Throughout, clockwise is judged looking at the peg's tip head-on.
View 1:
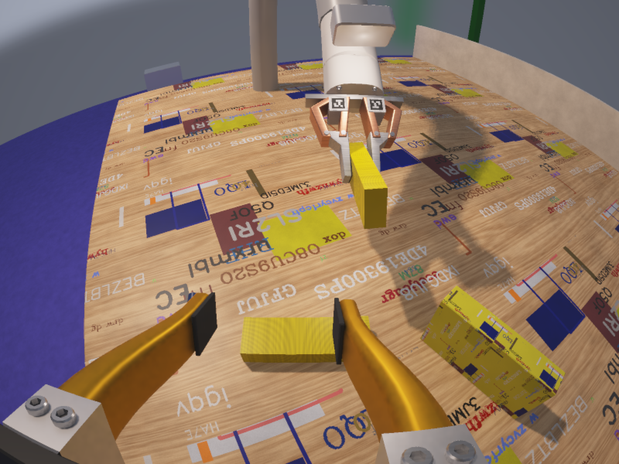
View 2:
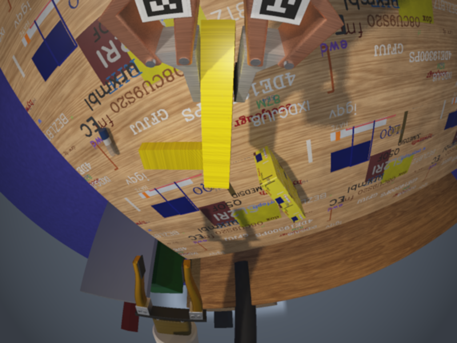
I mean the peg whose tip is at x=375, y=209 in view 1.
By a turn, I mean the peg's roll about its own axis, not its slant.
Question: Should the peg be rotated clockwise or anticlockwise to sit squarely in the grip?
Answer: Clockwise
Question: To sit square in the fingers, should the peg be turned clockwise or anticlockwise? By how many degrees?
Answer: Clockwise, 5°
